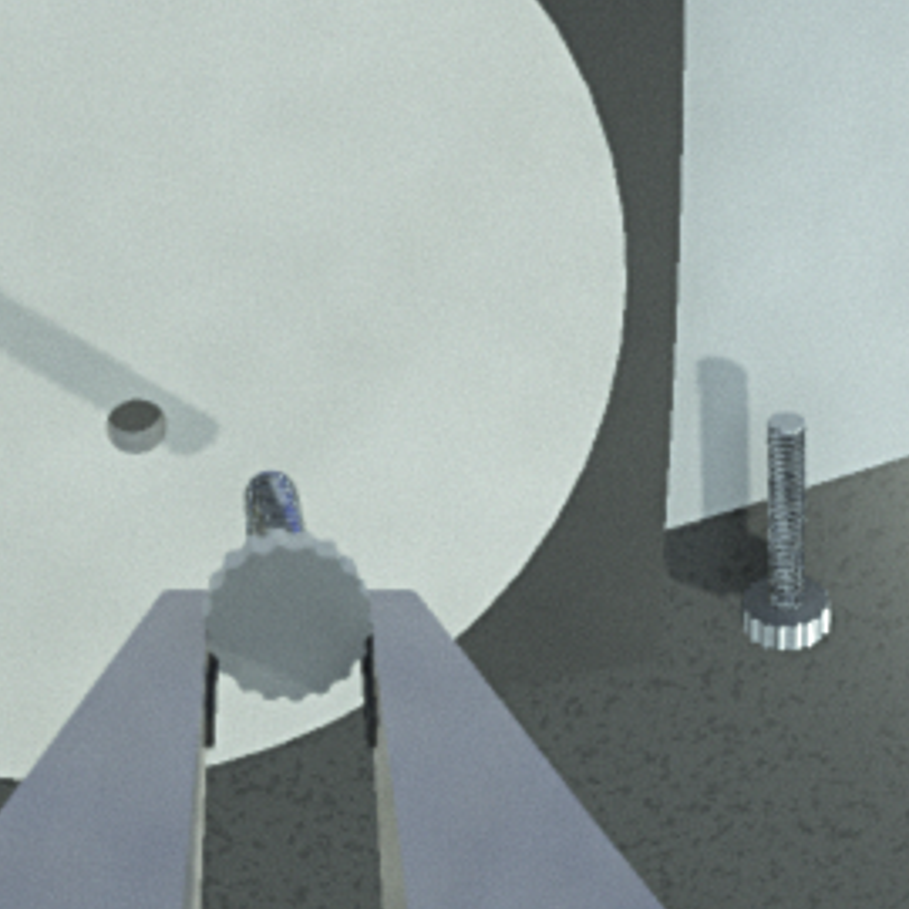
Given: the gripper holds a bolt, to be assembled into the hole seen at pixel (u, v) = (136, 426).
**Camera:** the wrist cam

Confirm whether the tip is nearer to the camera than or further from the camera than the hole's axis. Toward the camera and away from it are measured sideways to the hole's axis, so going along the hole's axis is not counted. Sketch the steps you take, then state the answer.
Tip at (270, 495), hole at (136, 426)
Gap along the axis ≈ 7.4 mm
Pushed straight in, it lands at (263, 469)
Its miss has a component of 68.8 px further from the camera
Scale that way ≈ 5.96 px/mm
Offset = 68.8 / 5.96 = 11.5 mm
Final answer: further
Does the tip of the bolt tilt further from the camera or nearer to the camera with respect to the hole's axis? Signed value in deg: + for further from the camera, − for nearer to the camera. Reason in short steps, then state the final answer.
If it were straight, the bolt would be seen about 32° from end-on
It's seen about 17° from end-on
Its back end leans 32 - 17 = 15° nearer to the camera, so its tip points further from the camera
Final answer: 15
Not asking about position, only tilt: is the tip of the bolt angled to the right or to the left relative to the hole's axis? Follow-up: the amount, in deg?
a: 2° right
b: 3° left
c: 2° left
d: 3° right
d
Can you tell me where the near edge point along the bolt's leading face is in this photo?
(266, 470)
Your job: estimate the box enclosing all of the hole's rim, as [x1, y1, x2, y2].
[105, 399, 167, 454]
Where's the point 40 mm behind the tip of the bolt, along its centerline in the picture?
(284, 593)
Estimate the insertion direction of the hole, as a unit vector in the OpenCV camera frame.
[-0.15, -0.47, 0.87]
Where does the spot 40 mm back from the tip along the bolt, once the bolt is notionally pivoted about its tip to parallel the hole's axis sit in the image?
(318, 660)
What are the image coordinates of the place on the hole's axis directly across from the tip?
(140, 451)
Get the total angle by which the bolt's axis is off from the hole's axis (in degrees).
15°
